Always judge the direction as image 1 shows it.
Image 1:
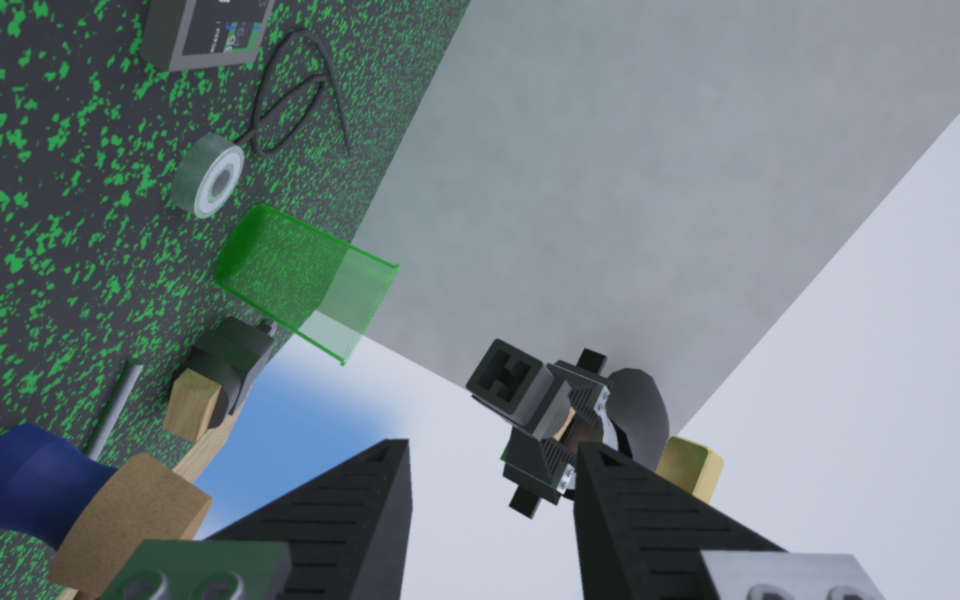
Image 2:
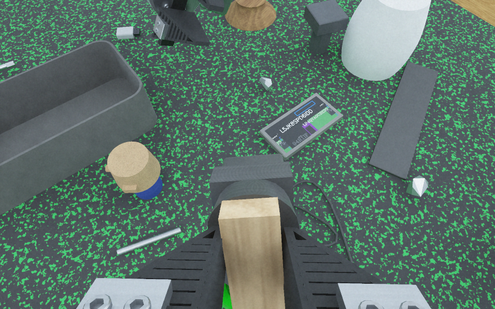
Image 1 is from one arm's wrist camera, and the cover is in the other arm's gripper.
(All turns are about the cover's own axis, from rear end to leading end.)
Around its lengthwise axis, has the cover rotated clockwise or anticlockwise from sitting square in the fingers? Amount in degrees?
Clockwise, 5°
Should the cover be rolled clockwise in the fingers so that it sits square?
No
